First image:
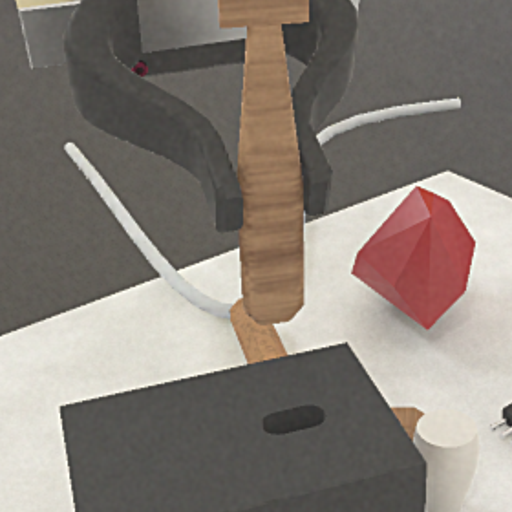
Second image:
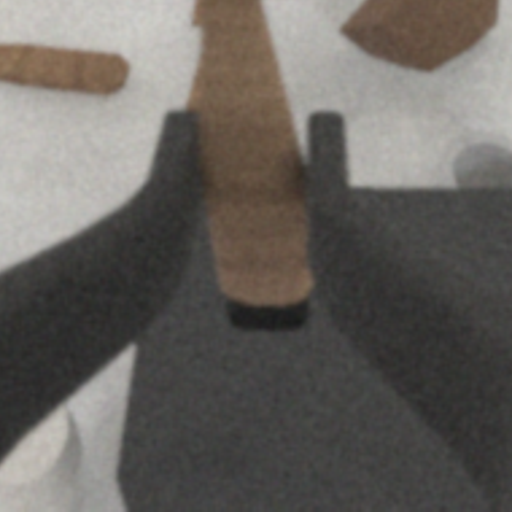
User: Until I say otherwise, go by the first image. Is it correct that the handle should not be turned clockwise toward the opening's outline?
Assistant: Yes

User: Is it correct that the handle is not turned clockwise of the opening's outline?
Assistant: No

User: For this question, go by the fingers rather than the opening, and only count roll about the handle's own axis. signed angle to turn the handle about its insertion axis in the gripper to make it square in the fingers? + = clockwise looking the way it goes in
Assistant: -3°

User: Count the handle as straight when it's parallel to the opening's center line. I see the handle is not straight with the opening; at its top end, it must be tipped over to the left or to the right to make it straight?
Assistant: It must be tipped to the left.

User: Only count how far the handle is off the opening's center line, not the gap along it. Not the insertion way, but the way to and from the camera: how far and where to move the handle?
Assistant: 9.3 mm closer to the camera

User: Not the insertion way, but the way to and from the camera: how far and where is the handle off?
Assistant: 9.3 mm too far from the camera

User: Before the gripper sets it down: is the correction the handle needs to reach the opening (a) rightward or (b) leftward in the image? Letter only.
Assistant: a

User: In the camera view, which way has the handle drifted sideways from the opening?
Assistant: To the left

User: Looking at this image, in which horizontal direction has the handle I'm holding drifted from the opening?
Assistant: To the left.
